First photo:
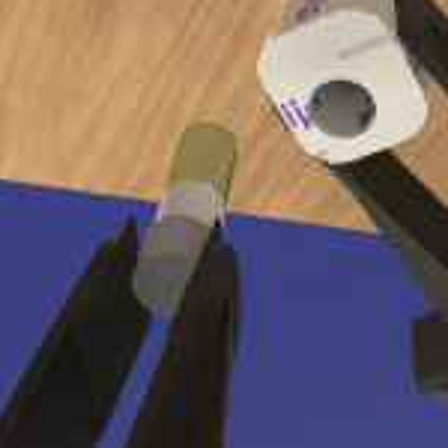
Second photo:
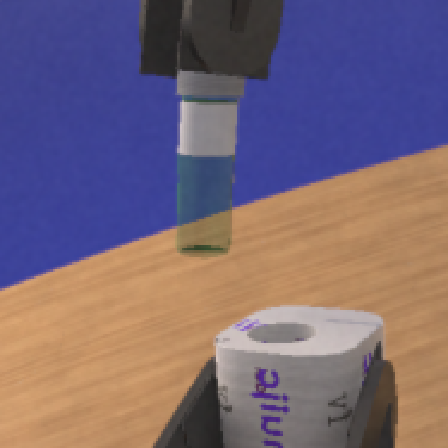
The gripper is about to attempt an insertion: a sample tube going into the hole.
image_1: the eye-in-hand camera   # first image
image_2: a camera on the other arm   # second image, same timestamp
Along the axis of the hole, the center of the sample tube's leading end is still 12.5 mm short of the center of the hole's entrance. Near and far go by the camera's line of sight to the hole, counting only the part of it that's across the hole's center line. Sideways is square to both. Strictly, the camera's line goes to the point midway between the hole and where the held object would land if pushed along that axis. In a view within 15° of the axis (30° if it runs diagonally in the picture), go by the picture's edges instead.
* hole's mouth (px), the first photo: (342, 109)
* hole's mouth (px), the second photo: (282, 332)
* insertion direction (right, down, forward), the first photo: [0.01, -0.59, 0.80]

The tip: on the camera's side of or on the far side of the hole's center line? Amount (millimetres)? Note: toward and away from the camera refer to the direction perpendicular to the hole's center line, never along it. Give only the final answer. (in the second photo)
far side, 18.7 mm

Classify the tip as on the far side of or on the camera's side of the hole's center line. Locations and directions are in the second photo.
far side
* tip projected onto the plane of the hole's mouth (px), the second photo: (206, 311)
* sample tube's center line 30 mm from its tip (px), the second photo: (209, 102)

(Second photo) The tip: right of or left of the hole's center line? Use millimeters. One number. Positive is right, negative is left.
-14.8

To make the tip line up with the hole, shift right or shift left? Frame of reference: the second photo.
right
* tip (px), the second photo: (203, 251)
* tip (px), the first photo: (209, 145)

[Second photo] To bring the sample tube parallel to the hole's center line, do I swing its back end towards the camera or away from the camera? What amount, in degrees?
away, 4 degrees

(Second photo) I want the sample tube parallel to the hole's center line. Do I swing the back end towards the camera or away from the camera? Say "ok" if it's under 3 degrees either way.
away

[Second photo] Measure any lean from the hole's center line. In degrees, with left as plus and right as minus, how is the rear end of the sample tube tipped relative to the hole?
-4°
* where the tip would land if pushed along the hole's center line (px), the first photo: (223, 111)
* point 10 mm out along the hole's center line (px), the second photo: (280, 280)
